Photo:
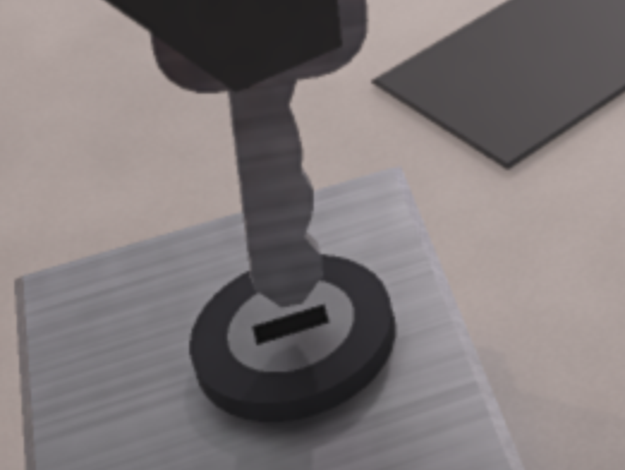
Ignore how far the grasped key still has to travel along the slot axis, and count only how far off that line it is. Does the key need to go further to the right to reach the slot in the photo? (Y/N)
N
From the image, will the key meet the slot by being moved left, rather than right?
Yes
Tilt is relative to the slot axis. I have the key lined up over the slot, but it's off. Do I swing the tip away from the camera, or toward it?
Away from the camera.
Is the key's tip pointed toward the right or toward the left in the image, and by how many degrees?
Toward the left, 7°
